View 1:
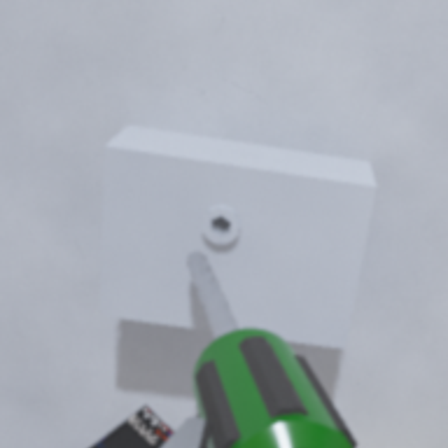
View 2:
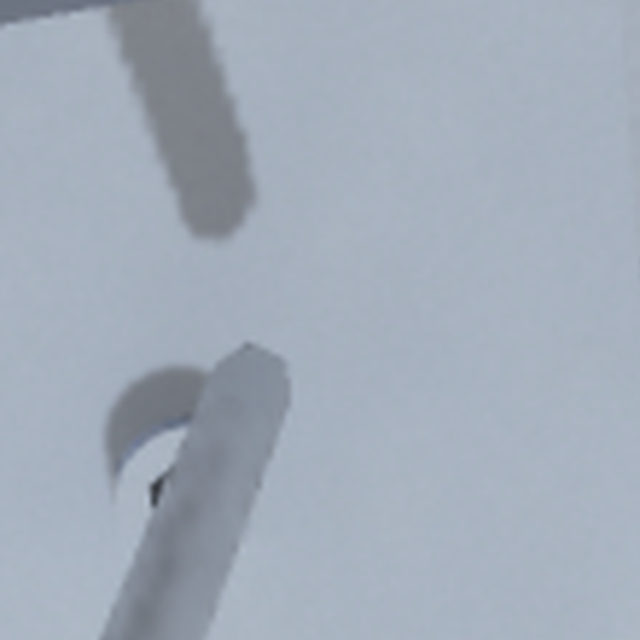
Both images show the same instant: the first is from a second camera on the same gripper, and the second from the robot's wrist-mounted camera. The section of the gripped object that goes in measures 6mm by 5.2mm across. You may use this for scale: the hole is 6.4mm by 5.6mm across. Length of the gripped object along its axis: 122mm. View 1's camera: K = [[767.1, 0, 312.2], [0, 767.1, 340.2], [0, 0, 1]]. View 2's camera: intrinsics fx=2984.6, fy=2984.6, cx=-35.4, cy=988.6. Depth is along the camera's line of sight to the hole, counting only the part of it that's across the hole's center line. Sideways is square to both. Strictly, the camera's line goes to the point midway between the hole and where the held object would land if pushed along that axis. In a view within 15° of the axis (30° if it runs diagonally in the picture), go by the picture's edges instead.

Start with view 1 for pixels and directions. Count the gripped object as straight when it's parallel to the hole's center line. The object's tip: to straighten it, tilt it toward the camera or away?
Toward, by 9°.

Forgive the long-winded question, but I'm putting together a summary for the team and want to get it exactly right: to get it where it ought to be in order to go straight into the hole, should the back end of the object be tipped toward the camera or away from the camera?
Away

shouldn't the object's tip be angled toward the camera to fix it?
yes

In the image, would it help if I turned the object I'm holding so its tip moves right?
Yes

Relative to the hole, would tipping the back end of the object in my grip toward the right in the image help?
No

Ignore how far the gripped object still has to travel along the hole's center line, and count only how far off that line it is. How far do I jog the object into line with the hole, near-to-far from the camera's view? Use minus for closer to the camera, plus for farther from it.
-11 mm

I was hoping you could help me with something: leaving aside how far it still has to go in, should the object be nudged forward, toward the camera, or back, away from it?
forward

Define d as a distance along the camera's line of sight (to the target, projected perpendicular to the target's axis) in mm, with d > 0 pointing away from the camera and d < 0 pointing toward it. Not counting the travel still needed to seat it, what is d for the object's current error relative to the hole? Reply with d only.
11

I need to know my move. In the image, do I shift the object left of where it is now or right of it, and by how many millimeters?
Right of it, 3 mm

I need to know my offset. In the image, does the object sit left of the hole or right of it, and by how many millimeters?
Left of it, 3 mm
